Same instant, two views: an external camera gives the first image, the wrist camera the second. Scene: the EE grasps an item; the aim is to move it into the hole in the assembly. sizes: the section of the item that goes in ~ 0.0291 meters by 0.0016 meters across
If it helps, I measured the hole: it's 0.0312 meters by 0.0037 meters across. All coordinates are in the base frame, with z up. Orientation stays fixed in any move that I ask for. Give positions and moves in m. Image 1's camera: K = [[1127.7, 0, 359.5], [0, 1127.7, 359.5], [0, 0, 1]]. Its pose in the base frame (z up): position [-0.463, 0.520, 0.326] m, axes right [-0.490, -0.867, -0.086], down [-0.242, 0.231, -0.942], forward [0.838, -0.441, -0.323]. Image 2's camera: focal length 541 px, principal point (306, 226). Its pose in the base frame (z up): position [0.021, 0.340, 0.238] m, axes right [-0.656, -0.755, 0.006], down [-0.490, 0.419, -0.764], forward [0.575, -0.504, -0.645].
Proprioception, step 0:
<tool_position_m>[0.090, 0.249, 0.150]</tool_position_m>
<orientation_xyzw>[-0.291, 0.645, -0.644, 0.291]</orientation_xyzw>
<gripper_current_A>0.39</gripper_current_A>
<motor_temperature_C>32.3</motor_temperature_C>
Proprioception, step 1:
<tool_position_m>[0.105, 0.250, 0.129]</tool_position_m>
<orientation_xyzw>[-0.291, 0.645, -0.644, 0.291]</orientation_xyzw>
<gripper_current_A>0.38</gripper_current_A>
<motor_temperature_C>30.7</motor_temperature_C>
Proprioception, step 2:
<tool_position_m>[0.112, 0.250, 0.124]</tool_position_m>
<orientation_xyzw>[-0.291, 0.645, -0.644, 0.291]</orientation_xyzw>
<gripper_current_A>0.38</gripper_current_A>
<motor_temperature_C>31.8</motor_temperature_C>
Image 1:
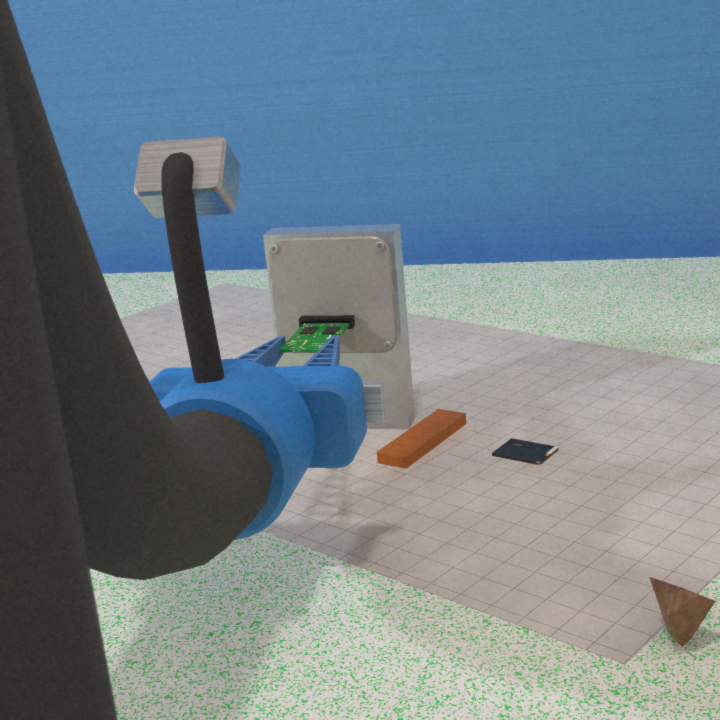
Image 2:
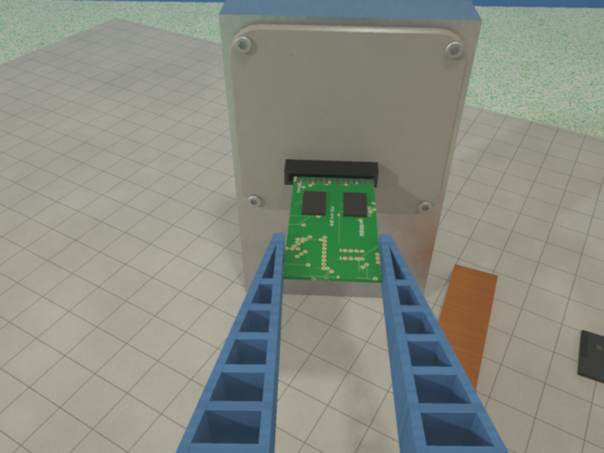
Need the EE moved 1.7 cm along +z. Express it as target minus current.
[0.000, 0.000, 0.017]
